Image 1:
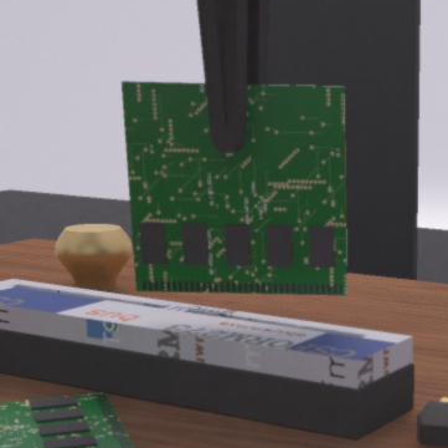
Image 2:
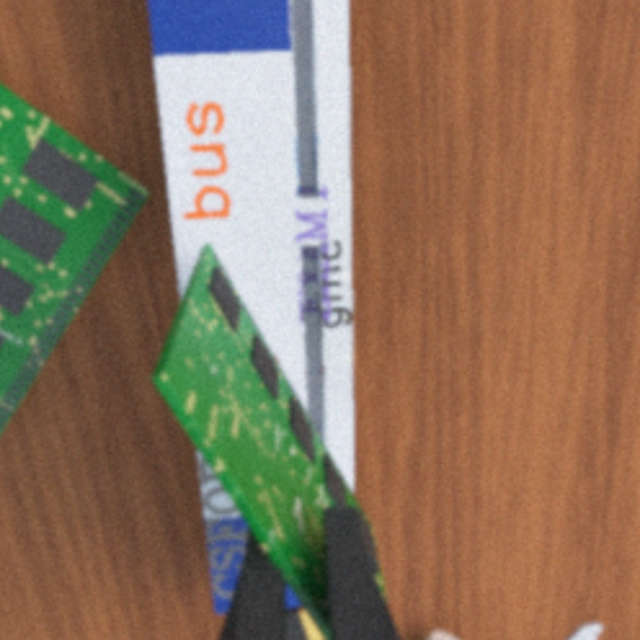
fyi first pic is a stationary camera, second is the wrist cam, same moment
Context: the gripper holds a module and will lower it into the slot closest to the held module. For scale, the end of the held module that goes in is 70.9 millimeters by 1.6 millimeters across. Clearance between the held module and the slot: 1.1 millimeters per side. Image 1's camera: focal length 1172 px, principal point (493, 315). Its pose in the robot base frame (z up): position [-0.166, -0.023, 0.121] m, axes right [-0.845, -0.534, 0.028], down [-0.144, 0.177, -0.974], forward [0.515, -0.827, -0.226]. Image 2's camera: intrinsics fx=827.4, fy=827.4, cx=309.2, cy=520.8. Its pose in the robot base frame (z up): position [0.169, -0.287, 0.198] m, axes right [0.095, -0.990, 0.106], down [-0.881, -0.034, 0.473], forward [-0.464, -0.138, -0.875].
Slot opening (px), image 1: (271, 322)
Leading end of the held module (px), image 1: (242, 293)
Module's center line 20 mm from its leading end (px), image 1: (239, 235)
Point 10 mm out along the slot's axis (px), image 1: (271, 294)
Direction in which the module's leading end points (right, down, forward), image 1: [-0.03, 0.95, 0.31]
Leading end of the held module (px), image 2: (295, 399)
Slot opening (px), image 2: (316, 416)
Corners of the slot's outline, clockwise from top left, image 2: (300, 247), (319, 246), (328, 556), (313, 558)
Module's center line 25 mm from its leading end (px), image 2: (297, 452)
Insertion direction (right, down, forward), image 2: [-0.11, -0.47, 0.87]
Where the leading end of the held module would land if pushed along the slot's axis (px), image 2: (291, 383)
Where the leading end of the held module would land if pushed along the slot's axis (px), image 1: (242, 322)

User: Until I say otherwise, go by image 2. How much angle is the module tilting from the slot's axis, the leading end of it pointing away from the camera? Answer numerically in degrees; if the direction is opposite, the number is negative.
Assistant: -0.9

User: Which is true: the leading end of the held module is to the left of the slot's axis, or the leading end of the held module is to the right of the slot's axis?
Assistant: Left

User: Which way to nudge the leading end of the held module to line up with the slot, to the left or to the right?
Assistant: Right

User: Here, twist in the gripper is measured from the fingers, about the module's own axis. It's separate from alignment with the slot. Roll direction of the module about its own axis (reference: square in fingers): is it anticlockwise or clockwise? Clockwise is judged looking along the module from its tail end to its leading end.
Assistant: Anticlockwise

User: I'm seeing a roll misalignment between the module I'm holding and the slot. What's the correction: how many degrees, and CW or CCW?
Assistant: 25.9° CW

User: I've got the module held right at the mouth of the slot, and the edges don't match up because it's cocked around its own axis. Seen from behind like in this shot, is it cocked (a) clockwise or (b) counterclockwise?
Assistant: b

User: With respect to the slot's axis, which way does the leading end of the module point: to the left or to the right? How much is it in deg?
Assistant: Right, 4.8°

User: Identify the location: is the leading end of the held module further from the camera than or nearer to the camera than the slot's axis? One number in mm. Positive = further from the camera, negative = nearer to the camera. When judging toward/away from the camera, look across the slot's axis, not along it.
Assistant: -9

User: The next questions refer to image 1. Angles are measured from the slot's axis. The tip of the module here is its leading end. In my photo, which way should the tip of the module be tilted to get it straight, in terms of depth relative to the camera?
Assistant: Toward the camera

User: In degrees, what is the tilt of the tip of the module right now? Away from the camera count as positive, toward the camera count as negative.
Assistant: +4.8°

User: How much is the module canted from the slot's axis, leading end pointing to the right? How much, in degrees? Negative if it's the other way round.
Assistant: +1.1
